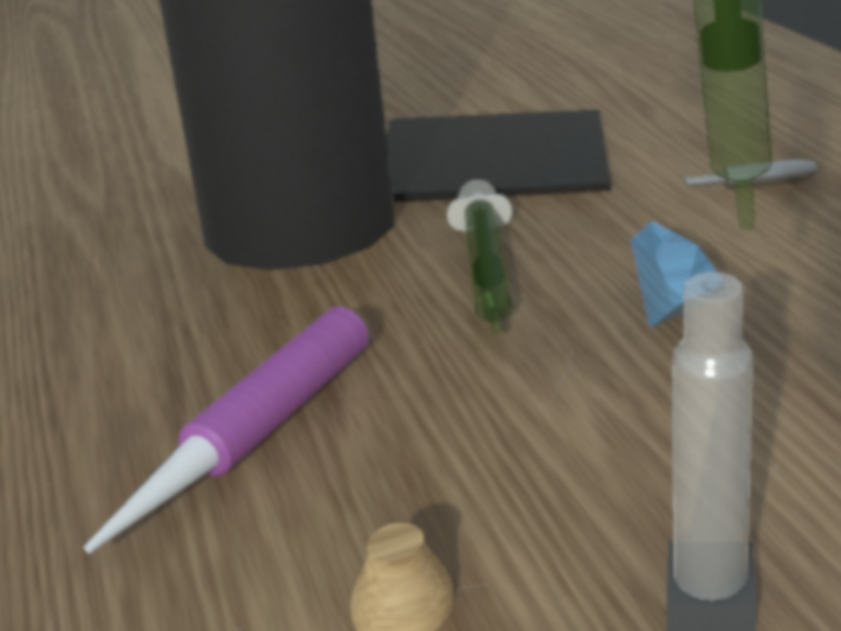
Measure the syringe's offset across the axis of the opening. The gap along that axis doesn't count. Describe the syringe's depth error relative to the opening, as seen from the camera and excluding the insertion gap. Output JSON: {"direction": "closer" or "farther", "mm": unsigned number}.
{"direction": "farther", "mm": 2.5}
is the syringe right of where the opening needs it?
yes
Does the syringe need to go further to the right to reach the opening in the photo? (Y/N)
N
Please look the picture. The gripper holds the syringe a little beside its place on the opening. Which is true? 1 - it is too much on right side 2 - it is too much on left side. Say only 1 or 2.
1
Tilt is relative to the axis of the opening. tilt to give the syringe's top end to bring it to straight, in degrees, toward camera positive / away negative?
-7°
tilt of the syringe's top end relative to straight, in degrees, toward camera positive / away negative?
+7°
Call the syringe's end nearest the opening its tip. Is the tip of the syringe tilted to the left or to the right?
The tip is tilted to the right.
